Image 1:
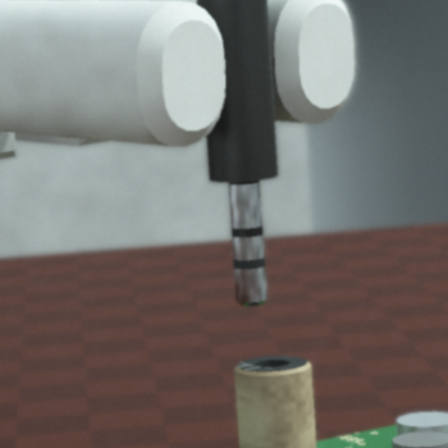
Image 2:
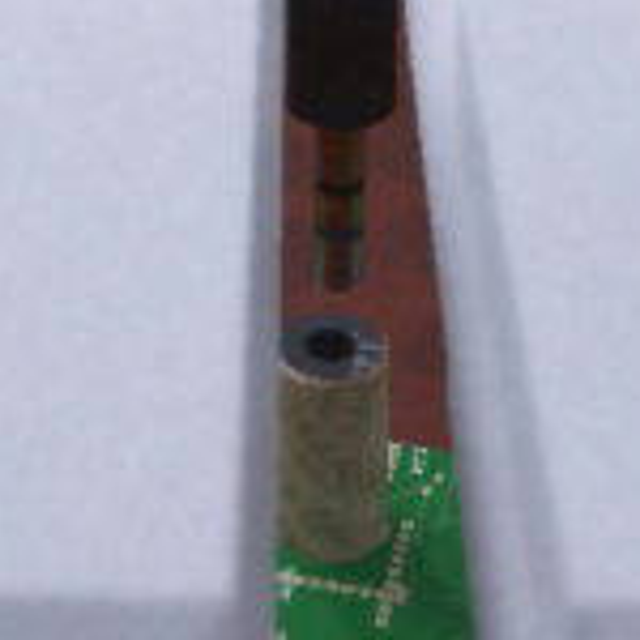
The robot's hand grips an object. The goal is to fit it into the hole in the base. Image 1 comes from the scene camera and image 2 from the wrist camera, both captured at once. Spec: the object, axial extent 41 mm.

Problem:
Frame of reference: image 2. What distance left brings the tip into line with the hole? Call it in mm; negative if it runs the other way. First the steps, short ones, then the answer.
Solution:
Tip at (339,282), hole at (330,345)
Gap along the axis ≈ 6.6 mm
Pushed straight in, it lands at (338,363)
Its miss has a component of 8.1 px right
Scale that way ≈ 14.06 px/mm
Offset = 8.1 / 14.06 = 0.6 mm
Final answer: +0.6
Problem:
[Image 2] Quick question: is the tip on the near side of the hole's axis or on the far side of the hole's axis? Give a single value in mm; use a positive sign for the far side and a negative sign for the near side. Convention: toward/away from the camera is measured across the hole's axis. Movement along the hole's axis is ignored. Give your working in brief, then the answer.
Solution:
Image 2: tip at (339,282), hole at (330,345)
Image 1: tip at (252,304), hole at (272,363)
Let g be the gap along the axis, d the offset away from image 2's camera, and s the offset to the right in image 2
s ≈ 0.6 mm
In image 2 it looks 4.2 mm out along the axis: 0.81 g + 0.58 d = 4.2
In image 1 it looks 6.7 mm out along the axis: 0.98 g - 0.15 d - 0.15 s = 6.7
Solving: g = 6.6 mm, d = -2.0 mm
Final answer: -2.0
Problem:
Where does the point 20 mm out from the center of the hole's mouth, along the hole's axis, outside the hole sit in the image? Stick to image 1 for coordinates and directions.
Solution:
(260,183)
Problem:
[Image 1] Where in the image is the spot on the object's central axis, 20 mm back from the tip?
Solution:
(240,123)
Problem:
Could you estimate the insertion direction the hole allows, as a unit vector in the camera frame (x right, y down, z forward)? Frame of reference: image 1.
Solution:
[0.08, 0.99, 0.14]
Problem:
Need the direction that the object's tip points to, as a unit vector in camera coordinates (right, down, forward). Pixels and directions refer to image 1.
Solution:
[0.08, 0.99, 0.14]
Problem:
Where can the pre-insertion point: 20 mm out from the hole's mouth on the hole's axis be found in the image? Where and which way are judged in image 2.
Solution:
(332,95)
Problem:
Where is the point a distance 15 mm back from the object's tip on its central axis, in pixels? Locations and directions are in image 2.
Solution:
(340,89)
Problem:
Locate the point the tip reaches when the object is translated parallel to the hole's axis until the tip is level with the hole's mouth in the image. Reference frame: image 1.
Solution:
(255,362)
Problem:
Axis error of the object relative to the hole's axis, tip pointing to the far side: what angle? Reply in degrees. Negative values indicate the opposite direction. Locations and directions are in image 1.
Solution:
0
